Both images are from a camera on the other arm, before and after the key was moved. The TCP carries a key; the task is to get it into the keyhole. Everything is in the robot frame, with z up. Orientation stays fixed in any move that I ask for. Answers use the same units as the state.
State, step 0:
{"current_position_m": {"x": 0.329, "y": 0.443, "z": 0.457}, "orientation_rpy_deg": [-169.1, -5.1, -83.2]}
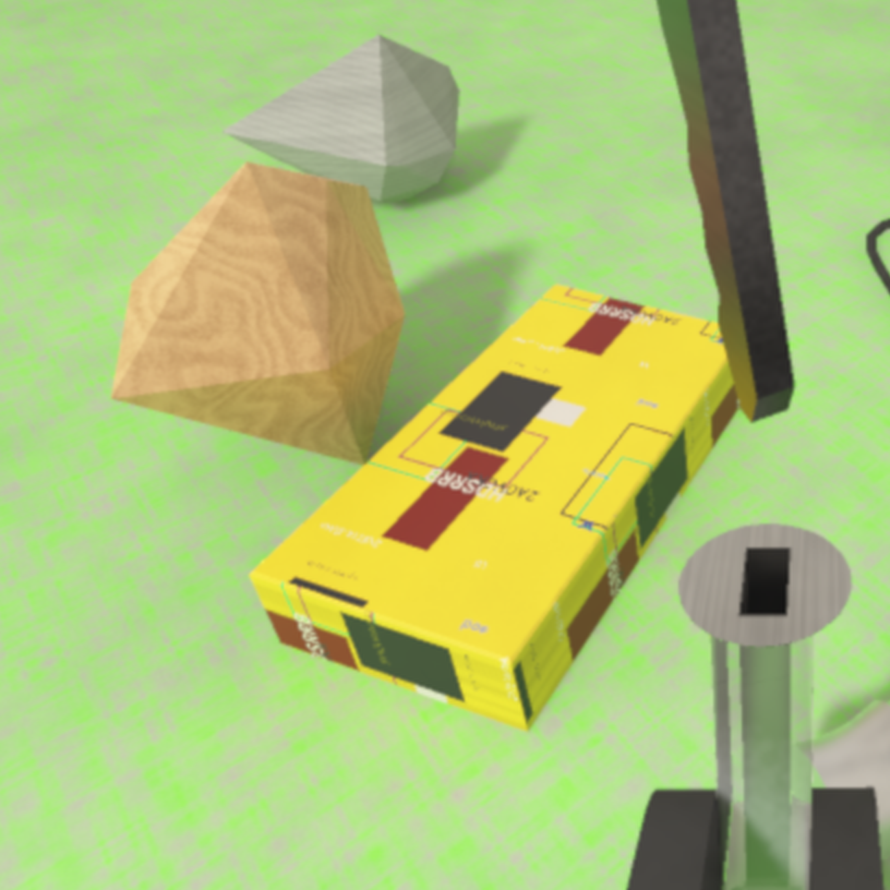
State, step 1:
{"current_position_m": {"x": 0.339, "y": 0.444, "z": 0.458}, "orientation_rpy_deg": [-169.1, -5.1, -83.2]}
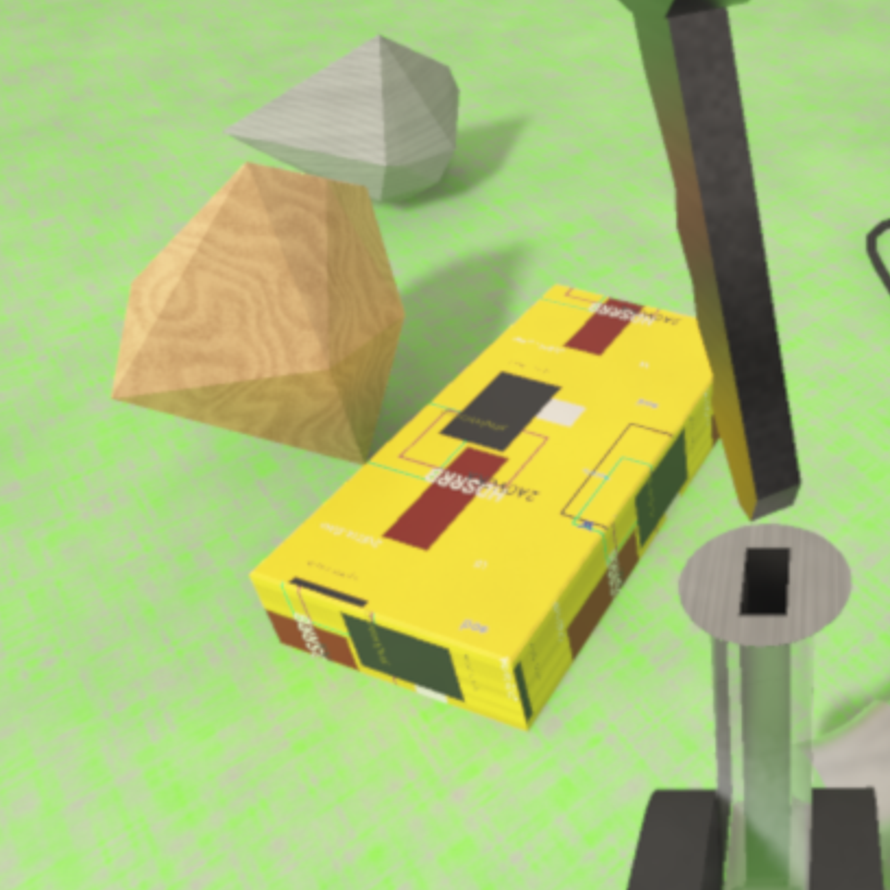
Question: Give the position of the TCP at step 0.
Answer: {"x": 0.329, "y": 0.443, "z": 0.457}
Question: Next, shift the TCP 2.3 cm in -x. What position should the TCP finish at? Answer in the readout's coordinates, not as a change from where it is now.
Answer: {"x": 0.316, "y": 0.444, "z": 0.458}
